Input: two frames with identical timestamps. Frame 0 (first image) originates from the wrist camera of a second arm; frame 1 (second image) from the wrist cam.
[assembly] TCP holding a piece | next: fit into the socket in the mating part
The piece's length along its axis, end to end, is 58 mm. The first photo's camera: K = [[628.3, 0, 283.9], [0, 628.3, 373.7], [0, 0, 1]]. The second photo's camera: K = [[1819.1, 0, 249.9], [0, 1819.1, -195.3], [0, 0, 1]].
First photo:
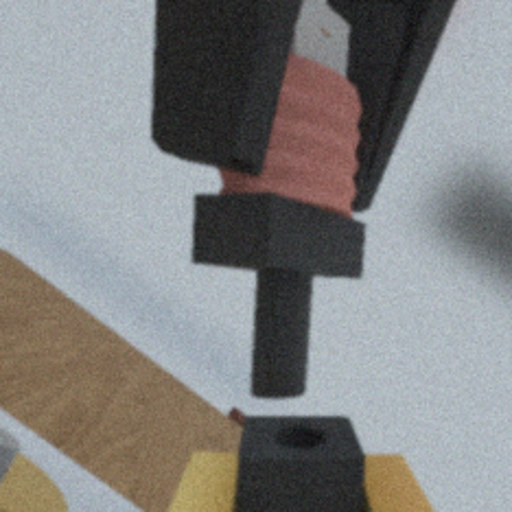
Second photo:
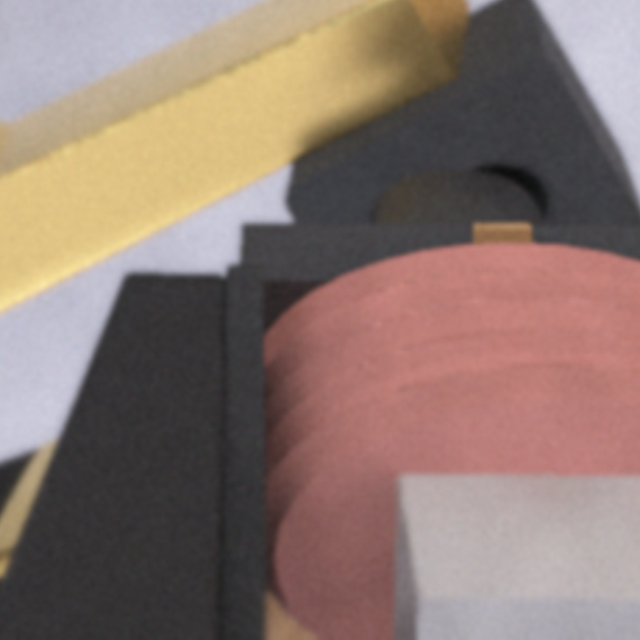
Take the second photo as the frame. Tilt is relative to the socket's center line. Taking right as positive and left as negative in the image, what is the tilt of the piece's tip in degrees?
-5°
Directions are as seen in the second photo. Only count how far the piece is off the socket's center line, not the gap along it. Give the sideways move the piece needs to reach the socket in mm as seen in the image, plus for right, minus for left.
+1.2 mm
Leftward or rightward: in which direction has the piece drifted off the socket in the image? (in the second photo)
Leftward
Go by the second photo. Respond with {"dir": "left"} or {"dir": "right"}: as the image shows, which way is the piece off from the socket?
{"dir": "left"}
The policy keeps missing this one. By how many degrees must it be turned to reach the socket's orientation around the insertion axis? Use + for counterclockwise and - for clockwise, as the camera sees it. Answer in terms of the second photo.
31°
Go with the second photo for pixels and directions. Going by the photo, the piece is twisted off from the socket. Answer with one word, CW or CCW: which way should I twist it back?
CCW
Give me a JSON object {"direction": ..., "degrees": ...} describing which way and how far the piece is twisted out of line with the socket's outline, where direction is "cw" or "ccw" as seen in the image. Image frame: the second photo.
{"direction": "cw", "degrees": 31}
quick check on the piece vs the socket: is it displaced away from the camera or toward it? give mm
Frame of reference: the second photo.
toward the camera, 3.2 mm
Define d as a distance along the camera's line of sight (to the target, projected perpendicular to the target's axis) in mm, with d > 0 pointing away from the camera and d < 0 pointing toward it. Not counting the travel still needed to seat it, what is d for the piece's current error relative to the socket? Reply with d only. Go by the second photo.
-3.2
